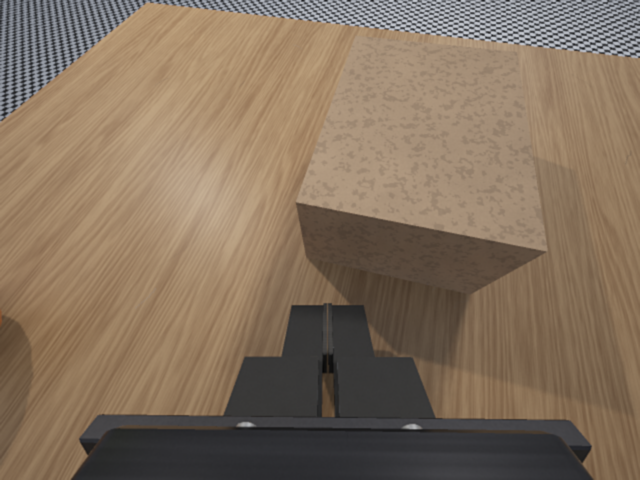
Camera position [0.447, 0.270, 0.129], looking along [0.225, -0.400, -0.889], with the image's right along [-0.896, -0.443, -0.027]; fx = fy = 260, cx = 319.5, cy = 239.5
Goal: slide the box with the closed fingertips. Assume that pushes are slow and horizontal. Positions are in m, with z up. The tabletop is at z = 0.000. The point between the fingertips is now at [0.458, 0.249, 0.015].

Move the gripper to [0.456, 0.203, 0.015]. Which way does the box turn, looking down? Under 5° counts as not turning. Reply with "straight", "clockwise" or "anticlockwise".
straight
